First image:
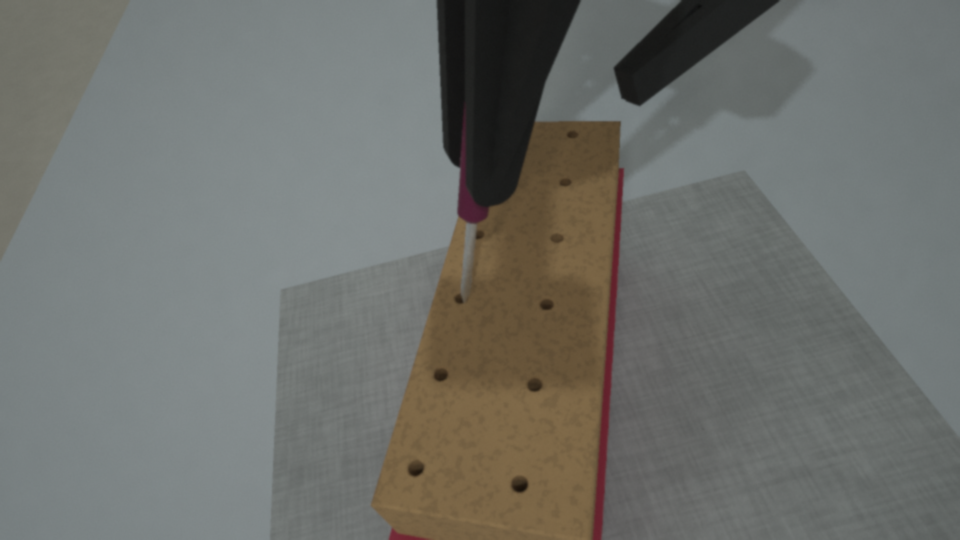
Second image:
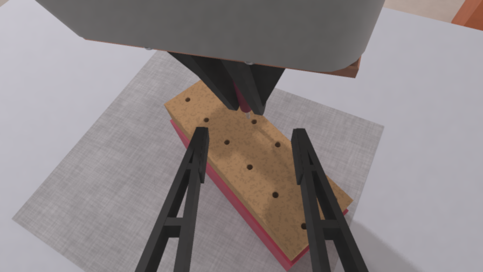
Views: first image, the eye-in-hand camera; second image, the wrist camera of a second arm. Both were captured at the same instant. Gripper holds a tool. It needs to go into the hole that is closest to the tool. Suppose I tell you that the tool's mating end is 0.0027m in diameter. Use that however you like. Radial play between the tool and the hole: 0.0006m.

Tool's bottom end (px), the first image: [464, 303]
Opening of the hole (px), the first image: [461, 297]
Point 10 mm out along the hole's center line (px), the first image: [454, 275]
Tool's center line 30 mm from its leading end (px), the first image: [472, 212]
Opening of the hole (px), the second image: [254, 121]
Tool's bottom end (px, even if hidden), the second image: [248, 118]
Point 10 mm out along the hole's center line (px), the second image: [253, 113]
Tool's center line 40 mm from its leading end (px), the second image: [245, 101]
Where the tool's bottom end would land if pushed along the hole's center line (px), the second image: [248, 120]
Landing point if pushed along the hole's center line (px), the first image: [465, 307]
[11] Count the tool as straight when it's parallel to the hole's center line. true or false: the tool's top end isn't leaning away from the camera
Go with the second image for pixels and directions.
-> true
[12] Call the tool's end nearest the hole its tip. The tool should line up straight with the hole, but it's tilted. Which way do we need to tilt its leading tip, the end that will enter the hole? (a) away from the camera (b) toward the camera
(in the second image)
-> b
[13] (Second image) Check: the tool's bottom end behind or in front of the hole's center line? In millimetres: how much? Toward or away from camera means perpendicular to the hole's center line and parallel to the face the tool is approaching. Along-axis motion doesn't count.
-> Behind, 1.5 mm
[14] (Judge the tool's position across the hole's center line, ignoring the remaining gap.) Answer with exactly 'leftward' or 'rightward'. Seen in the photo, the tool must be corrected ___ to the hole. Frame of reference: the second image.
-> rightward
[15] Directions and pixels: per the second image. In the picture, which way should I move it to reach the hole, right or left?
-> right
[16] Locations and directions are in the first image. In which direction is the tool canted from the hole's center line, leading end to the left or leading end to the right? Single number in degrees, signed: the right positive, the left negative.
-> -16
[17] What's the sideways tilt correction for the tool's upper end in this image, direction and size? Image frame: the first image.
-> Left, 16°
